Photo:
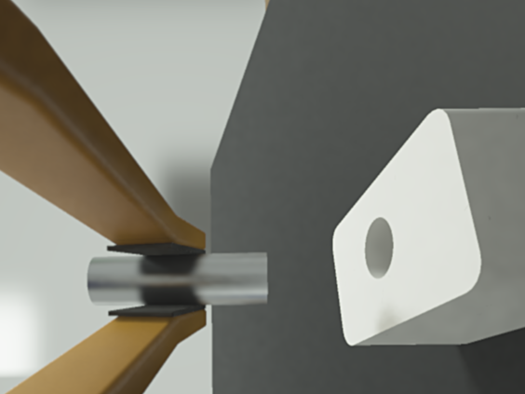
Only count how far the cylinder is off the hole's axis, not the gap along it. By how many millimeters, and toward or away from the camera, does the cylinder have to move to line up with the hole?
2.6 mm toward the camera.

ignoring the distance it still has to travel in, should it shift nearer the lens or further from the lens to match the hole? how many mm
nearer the lens, 2.6 mm

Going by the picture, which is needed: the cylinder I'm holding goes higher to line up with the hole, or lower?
higher

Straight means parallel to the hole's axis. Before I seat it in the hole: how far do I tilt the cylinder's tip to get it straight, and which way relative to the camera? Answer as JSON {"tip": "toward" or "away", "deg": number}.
{"tip": "away", "deg": 11}
